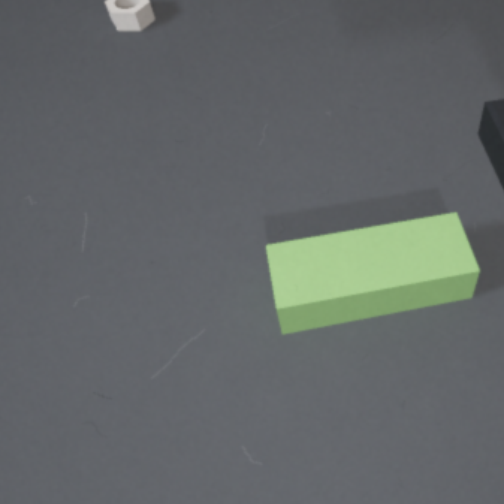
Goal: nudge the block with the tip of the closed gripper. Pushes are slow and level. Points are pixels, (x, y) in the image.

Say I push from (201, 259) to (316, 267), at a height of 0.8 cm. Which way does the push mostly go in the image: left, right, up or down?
right

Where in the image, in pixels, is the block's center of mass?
(371, 272)

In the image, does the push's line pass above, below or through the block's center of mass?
Through it

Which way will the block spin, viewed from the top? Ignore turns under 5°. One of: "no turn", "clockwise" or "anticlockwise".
no turn
